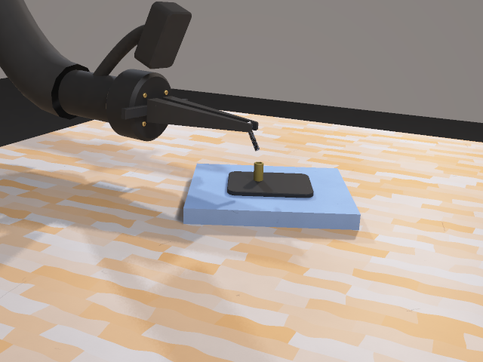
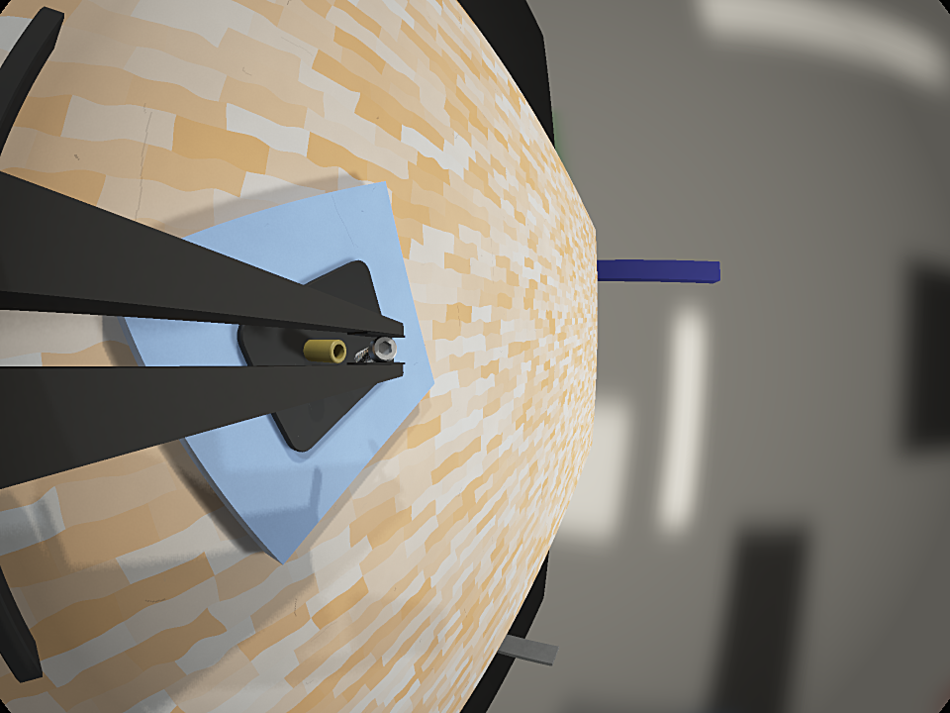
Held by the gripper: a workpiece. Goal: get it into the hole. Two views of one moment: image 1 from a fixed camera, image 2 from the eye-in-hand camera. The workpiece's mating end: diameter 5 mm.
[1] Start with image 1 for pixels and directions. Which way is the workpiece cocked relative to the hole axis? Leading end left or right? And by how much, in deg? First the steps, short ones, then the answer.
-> Leading end at (257, 150)
10 mm back along its center line: (253, 140)
If it were straight, that would be at (258, 139)
The difference has a component of 4.3 px left
At about 1.08 px/mm, that's 4.3 / 1.08 = 4.0 mm
Its rear end leans asin(4.0 / 10) = 24° that way, so its leading end points right
=> right, 24 degrees
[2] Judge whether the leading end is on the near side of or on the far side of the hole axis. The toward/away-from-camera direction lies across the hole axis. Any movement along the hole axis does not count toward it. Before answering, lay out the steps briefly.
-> Image 1: leading end at (257, 150), hole at (258, 162)
Image 2: leading end at (361, 358), hole at (338, 351)
Let g be the gap along the axis, d the offset away from image 1's camera, and s the offset to the right in image 1
s ≈ -1.7 mm
In image 1 it looks 11.7 mm out along the axis: 0.96 g + 0.28 d = 11.7
In image 2 it looks 2.2 mm across the axis (down is positive): -0.88 d - 0.48 s = 2.2
Solving: g = 12.6 mm, d = -1.6 mm
=> near side
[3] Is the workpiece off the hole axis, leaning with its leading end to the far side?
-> no
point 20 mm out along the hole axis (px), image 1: (259, 142)
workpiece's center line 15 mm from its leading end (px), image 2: (373, 353)
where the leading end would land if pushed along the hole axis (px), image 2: (337, 357)
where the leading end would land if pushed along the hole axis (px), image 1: (257, 163)
